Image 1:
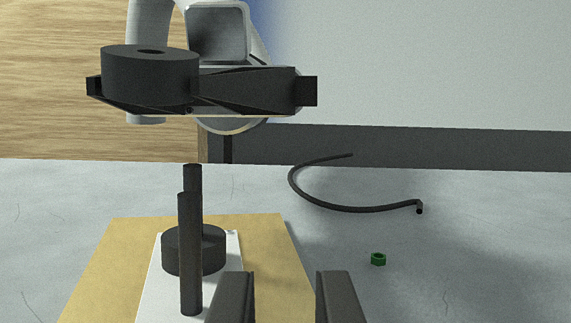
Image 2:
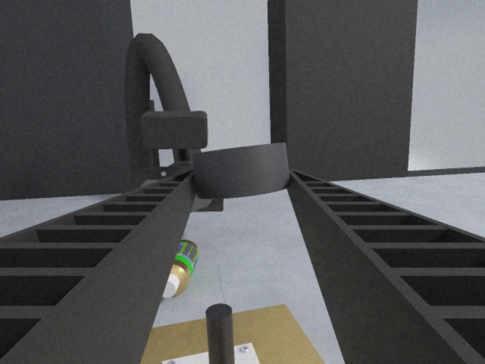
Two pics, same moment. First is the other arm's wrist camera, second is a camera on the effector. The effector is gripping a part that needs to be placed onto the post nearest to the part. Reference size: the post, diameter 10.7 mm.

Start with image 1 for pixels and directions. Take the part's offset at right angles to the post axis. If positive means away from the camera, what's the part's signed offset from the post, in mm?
-6.4 mm
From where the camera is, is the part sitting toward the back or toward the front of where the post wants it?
front
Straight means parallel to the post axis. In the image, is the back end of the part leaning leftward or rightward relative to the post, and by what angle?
Rightward, 3°
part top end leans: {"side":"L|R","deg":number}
{"side":"R","deg":3}
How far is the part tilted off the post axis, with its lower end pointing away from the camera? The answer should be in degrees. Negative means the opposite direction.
7
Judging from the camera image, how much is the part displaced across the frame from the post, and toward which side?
14.6 mm toward the left
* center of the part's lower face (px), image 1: (151, 94)
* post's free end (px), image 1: (189, 194)
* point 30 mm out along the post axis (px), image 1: (187, 130)
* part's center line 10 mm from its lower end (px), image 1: (151, 69)
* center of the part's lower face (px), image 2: (243, 191)
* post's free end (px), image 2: (218, 311)
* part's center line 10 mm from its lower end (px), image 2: (240, 166)
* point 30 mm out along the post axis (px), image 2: (214, 240)
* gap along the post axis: 46.5 mm
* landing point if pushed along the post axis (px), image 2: (248, 295)
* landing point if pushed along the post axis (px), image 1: (155, 200)
